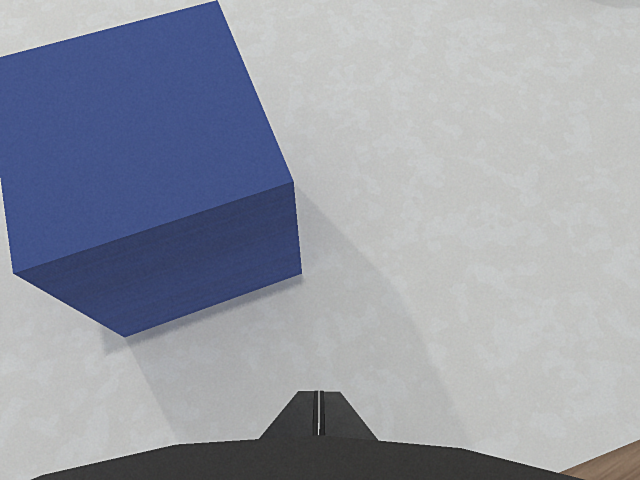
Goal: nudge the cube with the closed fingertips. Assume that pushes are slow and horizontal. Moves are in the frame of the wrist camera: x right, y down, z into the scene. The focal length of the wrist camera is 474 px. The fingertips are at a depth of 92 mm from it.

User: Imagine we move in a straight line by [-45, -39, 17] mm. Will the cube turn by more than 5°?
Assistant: Yes

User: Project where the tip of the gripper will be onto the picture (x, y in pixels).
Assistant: [122, 208]
